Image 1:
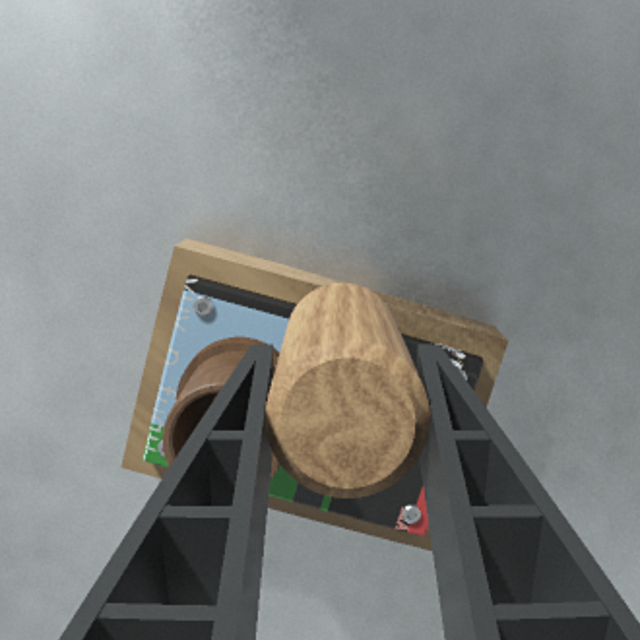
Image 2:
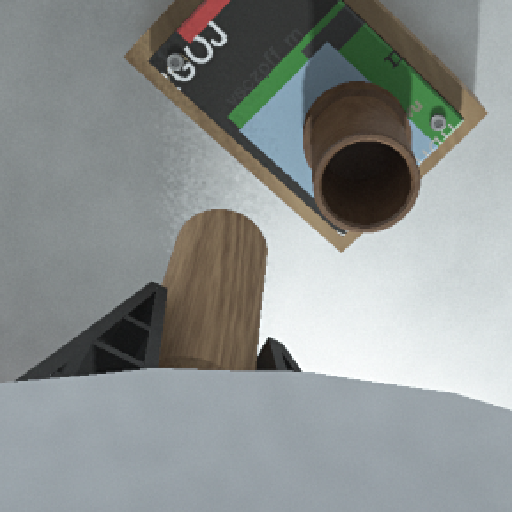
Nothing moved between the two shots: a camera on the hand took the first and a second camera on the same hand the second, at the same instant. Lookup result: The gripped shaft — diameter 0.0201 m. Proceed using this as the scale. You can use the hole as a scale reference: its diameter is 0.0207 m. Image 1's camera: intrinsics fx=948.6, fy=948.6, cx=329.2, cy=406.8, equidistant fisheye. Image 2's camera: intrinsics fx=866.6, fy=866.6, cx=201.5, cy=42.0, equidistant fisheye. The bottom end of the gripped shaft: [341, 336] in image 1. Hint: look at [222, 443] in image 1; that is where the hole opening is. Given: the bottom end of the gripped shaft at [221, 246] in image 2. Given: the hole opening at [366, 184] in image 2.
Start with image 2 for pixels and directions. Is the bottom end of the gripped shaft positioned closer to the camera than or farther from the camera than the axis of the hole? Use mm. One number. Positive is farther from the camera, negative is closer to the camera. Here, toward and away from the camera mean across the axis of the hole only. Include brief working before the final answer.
Image 2: leading end at [221, 246], hole at [366, 184]
Image 1: leading end at [341, 336], hole at [222, 443]
Let g be the gap along the axis, d the offset away from image 2's camera, and s the offset to the right in image 2
s ≈ -32.3 mm
In image 2 it looks 6.9 mm out along the axis: 0.37 g + 0.91 d + 0.2 s = 6.9
In image 1 it looks -25.6 mm out along the axis: 0.32 g - 0.62 d + 0.71 s = -25.6
Solving: g = 11.2 mm, d = 10.1 mm
Answer: 10.1

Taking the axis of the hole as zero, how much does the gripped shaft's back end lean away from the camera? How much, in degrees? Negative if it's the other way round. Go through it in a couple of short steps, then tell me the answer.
Leading end at [221, 246]
30 mm back along its center line: [207, 316]
If it were straight, that would be at [208, 313]
The difference has a component of 2.2 px farther from the camera
At about 4.55 px/mm, that's 2.2 / 4.55 = 0.5 mm
Its back end leans asin(0.5 / 30) = 1° that way, so its leading end points closer to the camera
Answer: 1

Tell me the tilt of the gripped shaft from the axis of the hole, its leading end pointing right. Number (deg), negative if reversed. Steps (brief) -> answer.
Leading end at [221, 246]
30 mm back along its center line: [207, 316]
If it were straight, that would be at [208, 313]
The difference has a component of 1.4 px left
At about 5.31 px/mm, that's 1.4 / 5.31 = 0.3 mm
Its back end leans asin(0.3 / 30) = 1° that way, so its leading end points right
Answer: 1

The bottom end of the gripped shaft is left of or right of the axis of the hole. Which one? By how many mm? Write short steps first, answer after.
Leading end at [221, 246], hole at [366, 184]
Gap along the axis ≈ 11.8 mm
Pushed straight in, it lands at [226, 225]
Its miss has a component of 140.9 px left
Scale that way ≈ 4.37 px/mm
Offset = 140.9 / 4.37 = 32.2 mm
Answer: left, 32.2 mm
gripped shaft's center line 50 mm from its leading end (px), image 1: [346, 401]
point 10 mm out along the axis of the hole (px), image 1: [217, 458]
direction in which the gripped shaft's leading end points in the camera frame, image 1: [0.00, -0.24, 0.97]
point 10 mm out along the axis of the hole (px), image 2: [370, 201]
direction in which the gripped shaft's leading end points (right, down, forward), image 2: [0.11, -0.22, 0.97]
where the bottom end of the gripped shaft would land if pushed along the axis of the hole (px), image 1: [341, 324]
